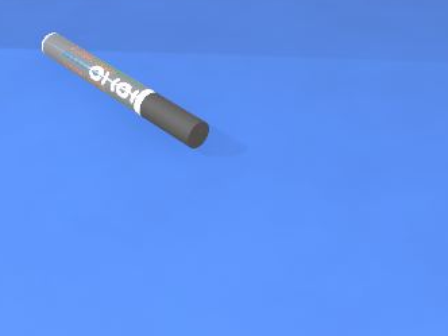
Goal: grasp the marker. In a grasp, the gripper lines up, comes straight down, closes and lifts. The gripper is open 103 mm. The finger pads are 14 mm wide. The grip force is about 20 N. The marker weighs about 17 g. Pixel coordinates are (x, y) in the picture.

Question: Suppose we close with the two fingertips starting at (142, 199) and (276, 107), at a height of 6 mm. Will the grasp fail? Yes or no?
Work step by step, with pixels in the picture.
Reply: Way in: clear.
Between the pads: nothing. They close 6 mm to the side of it.
Answer: Yes
